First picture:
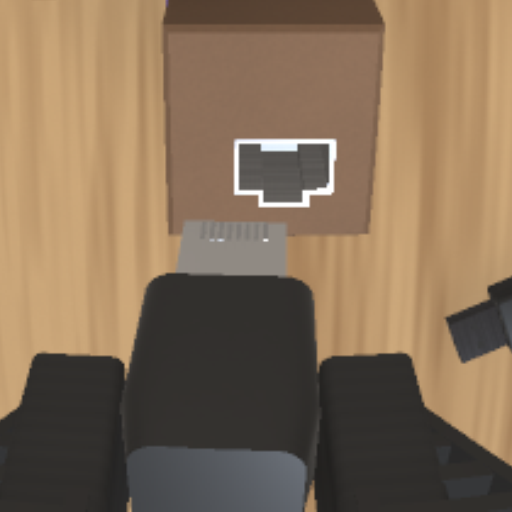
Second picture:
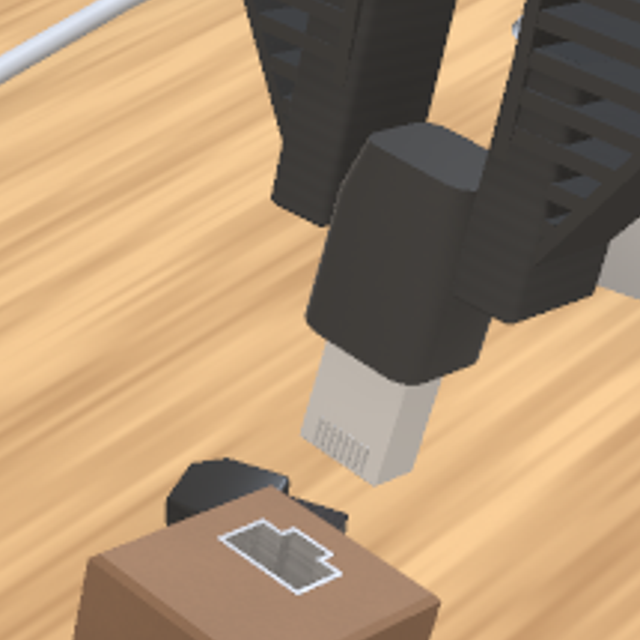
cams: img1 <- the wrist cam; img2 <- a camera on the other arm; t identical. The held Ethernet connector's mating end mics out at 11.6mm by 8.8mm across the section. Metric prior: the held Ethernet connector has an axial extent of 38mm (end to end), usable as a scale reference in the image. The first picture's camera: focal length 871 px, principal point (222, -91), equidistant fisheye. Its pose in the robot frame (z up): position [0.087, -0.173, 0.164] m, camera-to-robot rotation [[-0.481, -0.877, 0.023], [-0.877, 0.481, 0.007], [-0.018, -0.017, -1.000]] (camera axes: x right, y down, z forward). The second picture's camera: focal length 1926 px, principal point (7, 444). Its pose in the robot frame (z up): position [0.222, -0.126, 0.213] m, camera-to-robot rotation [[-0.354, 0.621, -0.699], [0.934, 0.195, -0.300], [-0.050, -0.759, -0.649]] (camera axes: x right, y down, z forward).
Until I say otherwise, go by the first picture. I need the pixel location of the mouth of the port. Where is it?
(284, 167)

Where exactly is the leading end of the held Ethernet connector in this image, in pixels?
(235, 243)

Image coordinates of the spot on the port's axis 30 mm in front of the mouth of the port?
(297, 306)

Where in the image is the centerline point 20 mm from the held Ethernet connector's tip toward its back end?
(226, 357)

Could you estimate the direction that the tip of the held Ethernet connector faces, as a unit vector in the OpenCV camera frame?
[0.05, -0.23, 0.97]

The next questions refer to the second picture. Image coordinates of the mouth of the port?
(279, 556)

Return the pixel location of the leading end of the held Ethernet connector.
(354, 454)

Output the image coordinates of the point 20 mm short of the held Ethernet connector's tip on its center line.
(401, 302)

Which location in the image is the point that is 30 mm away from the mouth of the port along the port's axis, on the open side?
(334, 340)

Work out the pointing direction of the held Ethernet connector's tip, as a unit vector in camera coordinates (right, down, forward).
[-0.16, 0.83, 0.54]

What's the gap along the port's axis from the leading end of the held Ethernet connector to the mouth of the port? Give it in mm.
18.3 mm

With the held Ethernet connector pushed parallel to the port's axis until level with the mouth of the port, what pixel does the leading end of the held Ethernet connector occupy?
(319, 584)

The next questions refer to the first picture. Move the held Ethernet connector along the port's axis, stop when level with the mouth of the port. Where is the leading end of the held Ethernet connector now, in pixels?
(235, 166)

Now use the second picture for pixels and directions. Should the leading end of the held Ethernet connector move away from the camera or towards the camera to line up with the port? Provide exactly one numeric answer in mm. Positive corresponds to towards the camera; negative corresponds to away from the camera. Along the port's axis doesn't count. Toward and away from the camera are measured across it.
-3.7

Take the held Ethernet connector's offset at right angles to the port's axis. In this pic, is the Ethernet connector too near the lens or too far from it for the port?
Too near

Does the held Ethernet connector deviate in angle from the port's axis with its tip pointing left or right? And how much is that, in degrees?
1.7 deg left

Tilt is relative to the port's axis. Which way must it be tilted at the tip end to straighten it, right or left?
right

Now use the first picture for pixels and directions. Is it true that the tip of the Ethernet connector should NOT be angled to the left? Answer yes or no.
no

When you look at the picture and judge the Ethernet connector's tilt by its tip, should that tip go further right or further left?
The tip should go further left.
